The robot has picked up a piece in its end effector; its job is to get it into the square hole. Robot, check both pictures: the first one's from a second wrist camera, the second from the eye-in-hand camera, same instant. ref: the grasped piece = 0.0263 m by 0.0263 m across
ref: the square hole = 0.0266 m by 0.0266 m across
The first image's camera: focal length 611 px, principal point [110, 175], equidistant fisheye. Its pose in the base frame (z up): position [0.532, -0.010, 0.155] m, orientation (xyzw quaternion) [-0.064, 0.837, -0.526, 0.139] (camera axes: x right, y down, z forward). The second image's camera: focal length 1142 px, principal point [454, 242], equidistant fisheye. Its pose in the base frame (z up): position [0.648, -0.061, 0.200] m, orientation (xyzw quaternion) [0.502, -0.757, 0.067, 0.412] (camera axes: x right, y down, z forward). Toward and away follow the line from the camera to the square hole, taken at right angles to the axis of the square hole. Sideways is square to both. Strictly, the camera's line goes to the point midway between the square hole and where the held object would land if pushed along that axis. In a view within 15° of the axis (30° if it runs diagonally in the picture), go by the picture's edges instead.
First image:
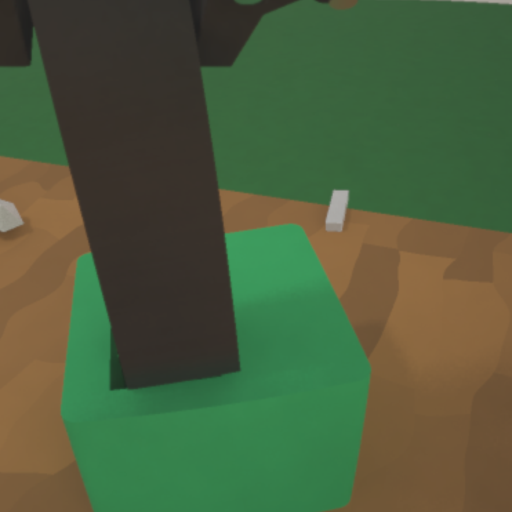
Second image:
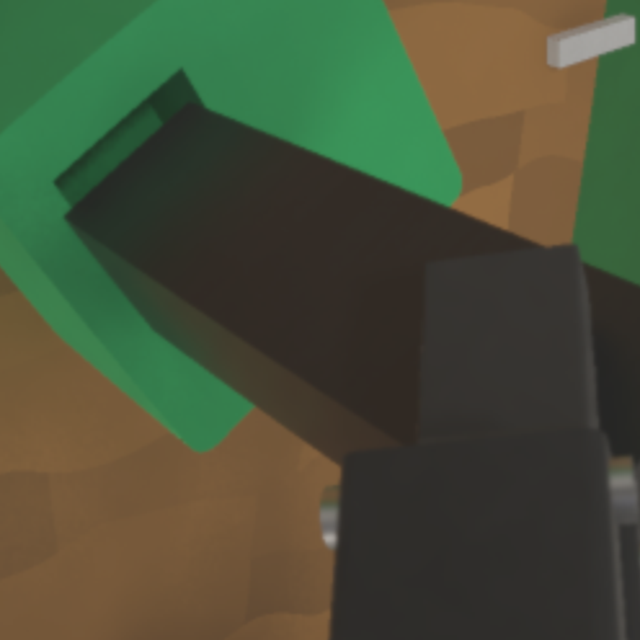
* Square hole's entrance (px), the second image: [159, 185]
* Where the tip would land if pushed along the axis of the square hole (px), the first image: [180, 351]
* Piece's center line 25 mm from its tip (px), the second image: [256, 268]
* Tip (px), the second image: [169, 218]
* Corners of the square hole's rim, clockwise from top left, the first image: [110, 321], [208, 308], [221, 376], [109, 390]
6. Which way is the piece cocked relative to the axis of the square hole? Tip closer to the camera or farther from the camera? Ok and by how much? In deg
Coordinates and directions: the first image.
1 degree farther
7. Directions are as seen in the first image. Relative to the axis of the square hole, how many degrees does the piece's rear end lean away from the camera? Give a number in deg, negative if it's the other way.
-1
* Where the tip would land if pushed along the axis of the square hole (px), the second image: [162, 214]
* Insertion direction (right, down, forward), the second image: [-0.69, -0.31, 0.65]
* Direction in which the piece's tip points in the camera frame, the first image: [0.20, 0.89, 0.42]
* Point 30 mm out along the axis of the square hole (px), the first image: [146, 248]
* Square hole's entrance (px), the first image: [162, 347]
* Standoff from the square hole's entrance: 2 mm
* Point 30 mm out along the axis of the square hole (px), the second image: [269, 246]
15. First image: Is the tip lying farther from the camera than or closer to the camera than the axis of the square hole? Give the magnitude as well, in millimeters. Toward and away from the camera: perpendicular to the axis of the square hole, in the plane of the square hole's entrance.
2 mm closer
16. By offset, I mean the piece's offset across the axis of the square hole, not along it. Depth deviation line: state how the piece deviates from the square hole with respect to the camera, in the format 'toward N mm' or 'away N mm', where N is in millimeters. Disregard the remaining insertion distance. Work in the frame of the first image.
toward 2 mm
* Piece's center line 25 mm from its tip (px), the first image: [163, 262]
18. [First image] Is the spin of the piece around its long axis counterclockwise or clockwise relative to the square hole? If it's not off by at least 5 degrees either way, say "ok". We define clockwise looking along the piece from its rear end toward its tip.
ok
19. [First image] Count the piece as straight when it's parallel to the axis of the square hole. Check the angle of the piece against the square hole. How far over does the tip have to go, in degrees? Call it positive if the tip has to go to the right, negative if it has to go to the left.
-2°
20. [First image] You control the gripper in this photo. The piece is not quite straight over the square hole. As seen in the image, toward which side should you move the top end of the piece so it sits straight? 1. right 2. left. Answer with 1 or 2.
1
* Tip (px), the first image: [179, 344]
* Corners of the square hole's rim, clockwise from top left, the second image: [52, 181], [181, 67], [255, 189], [139, 299]
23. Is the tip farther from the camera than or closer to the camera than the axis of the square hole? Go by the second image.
Farther
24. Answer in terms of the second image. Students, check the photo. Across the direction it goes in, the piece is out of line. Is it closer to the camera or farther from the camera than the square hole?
Farther
